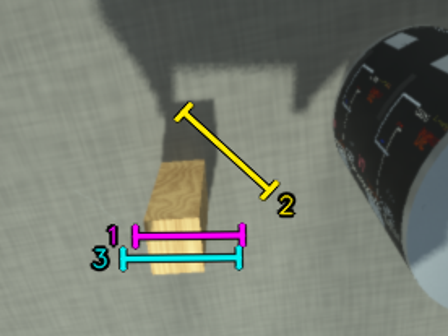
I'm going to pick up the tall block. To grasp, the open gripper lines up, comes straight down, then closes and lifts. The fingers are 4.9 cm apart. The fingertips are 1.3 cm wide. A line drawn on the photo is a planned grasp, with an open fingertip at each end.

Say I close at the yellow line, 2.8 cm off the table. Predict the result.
The fingers miss it, and close on air.
